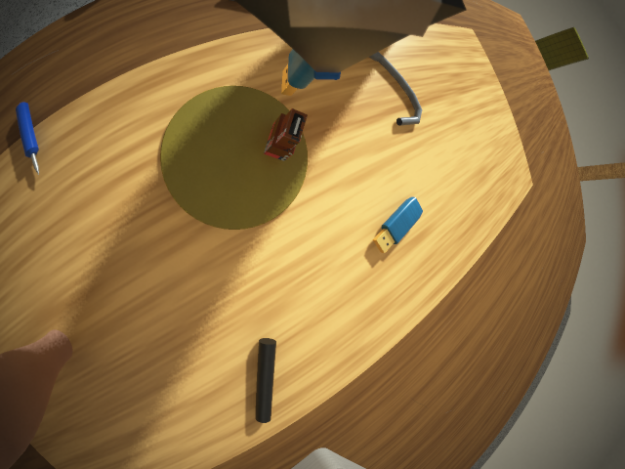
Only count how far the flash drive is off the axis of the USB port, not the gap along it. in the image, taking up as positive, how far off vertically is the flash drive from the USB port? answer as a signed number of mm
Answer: +10 mm
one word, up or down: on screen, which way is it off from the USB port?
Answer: up
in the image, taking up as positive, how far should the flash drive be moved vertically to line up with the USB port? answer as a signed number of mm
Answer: -10 mm
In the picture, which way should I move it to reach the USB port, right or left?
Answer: right
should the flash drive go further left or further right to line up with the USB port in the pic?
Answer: further right
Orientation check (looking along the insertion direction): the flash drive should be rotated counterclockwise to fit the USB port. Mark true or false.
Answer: False
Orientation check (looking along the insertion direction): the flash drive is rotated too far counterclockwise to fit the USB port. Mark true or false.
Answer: True
